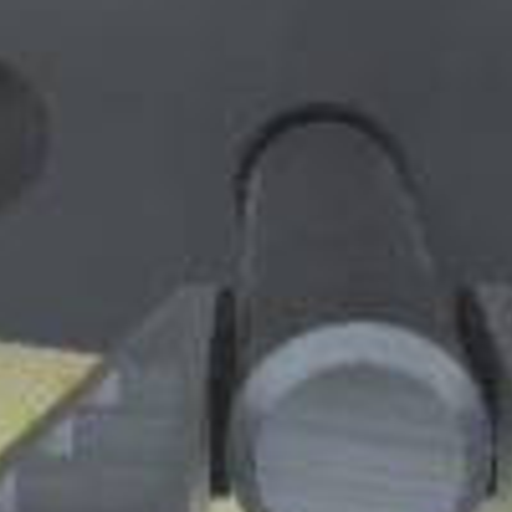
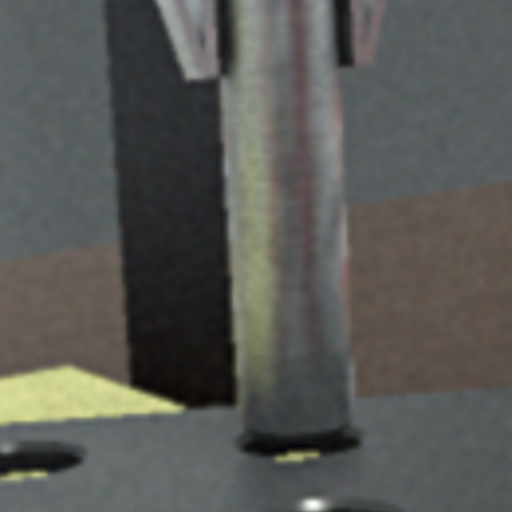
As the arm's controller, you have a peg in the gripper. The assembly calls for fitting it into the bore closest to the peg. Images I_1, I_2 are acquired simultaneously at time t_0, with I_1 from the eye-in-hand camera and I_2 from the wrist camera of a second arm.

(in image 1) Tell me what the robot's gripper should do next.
It's lined up and straight, so slide it straight in.
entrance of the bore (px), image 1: (322, 190)
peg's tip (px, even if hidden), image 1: (324, 193)
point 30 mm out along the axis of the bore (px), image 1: (330, 255)
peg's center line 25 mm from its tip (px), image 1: (331, 246)
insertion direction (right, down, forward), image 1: [0.00, -0.13, 0.99]
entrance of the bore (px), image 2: (300, 439)
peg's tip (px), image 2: (298, 431)
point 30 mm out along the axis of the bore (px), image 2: (290, 251)
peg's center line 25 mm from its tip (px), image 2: (290, 274)
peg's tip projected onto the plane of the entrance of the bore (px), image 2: (299, 439)
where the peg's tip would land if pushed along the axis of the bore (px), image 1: (323, 190)
